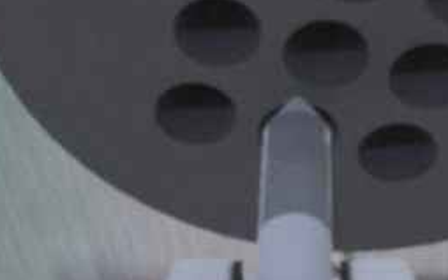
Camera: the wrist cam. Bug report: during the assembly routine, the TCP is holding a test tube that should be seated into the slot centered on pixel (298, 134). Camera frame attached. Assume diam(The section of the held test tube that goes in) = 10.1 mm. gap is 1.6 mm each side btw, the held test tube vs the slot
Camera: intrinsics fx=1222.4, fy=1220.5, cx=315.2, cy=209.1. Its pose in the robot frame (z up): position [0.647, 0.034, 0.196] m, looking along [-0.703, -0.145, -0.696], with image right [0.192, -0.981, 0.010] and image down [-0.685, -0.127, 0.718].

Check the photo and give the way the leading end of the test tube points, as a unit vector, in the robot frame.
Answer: [-0.10, -0.03, -0.99]
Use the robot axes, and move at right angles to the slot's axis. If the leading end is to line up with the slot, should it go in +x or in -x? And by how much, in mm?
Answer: -x, 6.7 mm
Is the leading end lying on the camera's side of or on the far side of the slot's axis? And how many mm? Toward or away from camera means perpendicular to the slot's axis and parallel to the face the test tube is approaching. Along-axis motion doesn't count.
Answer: Camera's side, 6.9 mm
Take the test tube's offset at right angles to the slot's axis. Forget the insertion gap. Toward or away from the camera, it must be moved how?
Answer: Away from the camera
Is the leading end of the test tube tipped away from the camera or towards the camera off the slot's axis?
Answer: Away
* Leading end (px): [297, 102]
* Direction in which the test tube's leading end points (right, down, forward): [0.00, -0.64, 0.77]
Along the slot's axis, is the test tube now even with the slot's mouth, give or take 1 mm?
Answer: Yes
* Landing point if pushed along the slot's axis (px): [297, 101]
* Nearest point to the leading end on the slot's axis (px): [298, 135]
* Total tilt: 6 degrees
